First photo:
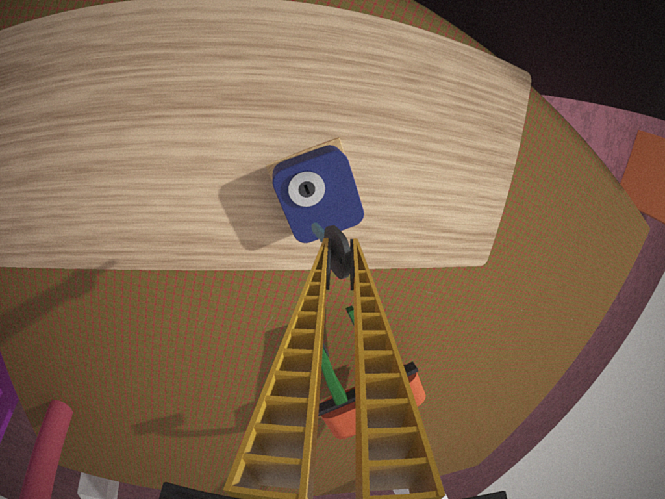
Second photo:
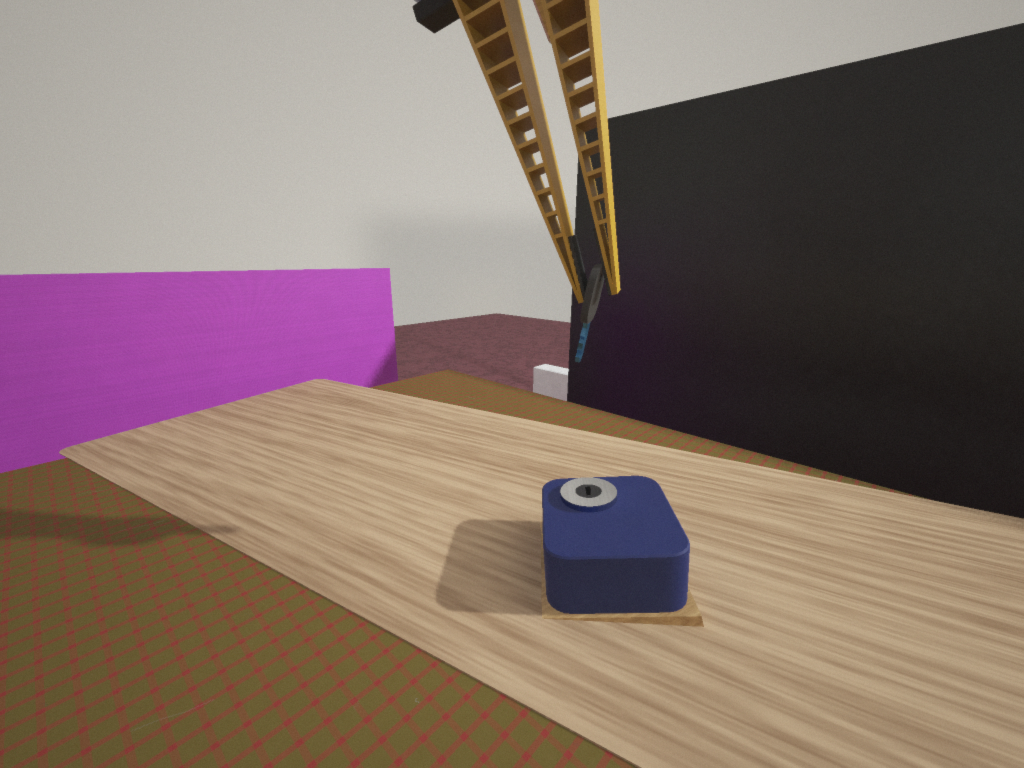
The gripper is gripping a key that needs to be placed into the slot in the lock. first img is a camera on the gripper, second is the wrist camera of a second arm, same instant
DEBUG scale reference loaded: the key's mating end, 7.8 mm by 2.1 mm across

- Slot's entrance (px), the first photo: [306, 189]
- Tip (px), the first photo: [313, 226]
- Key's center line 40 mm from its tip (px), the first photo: [342, 259]
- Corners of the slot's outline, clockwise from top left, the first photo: [303, 185], [306, 184], [310, 193], [306, 194]
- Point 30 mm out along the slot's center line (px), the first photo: [311, 202]
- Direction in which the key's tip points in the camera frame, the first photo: [-0.41, -0.46, 0.79]
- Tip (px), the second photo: [577, 361]
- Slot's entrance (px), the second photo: [588, 490]
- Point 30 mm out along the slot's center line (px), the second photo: [587, 438]
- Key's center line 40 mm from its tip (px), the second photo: [597, 277]
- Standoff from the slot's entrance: 70.1 mm
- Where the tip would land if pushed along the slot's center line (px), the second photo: [581, 491]
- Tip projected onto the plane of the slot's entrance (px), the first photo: [302, 190]
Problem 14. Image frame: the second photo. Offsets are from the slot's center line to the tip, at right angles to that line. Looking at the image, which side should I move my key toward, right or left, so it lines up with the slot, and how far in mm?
Right, 3.4 mm
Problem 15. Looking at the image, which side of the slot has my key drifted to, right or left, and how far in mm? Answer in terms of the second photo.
Left, 3.4 mm
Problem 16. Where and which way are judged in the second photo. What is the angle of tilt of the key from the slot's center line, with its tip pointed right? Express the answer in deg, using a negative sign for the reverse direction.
-14
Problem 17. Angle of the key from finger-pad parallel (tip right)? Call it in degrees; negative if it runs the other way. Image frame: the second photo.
-26
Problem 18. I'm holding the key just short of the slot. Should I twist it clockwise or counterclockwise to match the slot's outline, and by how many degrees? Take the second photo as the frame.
Counterclockwise, 17 degrees.
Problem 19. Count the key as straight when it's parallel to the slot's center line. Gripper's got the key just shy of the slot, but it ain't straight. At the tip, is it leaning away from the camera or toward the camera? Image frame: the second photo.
Away
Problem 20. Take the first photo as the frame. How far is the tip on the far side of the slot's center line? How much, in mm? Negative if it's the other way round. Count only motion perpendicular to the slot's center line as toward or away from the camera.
0.2
